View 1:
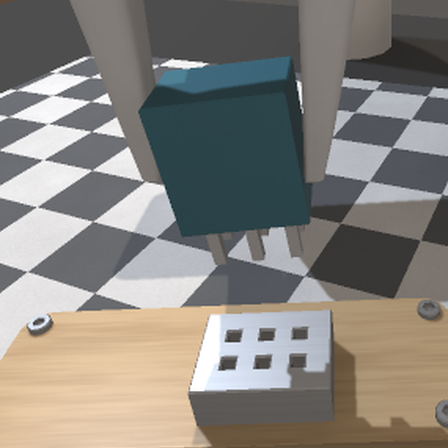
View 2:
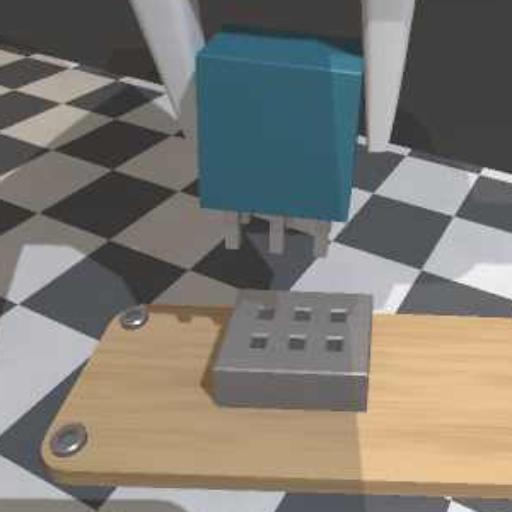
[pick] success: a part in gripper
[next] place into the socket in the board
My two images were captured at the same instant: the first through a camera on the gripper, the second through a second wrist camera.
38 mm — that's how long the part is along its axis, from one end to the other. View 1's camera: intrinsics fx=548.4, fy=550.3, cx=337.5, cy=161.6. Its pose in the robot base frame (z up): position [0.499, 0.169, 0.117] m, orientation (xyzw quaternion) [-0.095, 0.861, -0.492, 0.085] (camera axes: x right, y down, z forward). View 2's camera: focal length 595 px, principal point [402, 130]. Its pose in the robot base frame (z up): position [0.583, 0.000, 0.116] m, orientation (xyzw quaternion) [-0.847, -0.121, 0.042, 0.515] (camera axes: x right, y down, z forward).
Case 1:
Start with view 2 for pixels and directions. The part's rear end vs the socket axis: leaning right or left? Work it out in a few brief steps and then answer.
Lower end at [280, 236]
30 mm back along its center line: [286, 91]
If it were straight, that would be at [273, 92]
The difference has a component of 13.7 px right
At about 6.07 px/mm, that's 13.7 / 6.07 = 2.3 mm
Its rear end leans asin(2.3 / 30) = 4° that way, so its lower end points left
=> right
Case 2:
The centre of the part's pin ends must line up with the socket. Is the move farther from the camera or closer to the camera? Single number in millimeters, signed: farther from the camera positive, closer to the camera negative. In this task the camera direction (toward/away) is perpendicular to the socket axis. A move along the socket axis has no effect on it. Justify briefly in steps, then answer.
View 2: lower end at [280, 236], socket at [299, 327]
View 1: lower end at [261, 244], socket at [264, 347]
Let g be the gap along the axis, d the offset away from view 2's camera, and s the offset to the right in view 2
s ≈ -2.8 mm
In view 2 it looks 17.0 mm out along the axis: 0.7 g + 0.72 d + 0.01 s = 17.0
In view 1 it looks 20.8 mm out along the axis: 0.67 g - 0.74 d + 0.04 s = 20.8
Solving: g = 27.6 mm, d = -3.2 mm
=> 3.2
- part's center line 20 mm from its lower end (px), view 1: [241, 166]
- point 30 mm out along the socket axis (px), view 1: [247, 246]
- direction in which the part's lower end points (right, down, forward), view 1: [0.12, 0.84, 0.52]
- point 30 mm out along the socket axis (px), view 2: [294, 215]
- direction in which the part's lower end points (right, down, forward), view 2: [-0.12, 0.89, 0.44]
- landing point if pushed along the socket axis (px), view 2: [286, 340]
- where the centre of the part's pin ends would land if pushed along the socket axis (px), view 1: [275, 335]
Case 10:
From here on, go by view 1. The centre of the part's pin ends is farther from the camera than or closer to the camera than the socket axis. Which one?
farther
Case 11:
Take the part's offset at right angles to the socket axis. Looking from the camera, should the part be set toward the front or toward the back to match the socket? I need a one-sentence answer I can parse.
It should be set toward the front.
